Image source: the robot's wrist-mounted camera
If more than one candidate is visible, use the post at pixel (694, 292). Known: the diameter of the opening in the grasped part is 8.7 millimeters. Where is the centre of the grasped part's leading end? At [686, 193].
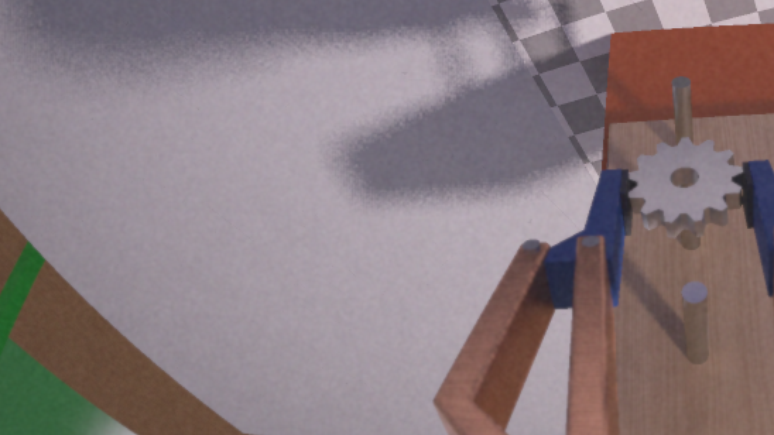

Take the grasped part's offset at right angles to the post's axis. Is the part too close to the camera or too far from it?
Too far
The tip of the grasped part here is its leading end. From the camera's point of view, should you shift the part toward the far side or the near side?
The near side
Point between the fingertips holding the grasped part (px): [686, 186]
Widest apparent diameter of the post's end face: 26 px
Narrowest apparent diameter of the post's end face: 21 px
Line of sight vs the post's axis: 33°
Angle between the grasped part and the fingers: 73°
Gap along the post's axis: 2.3 mm
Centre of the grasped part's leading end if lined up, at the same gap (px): [694, 287]
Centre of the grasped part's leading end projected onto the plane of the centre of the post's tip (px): [687, 198]
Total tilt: 3°
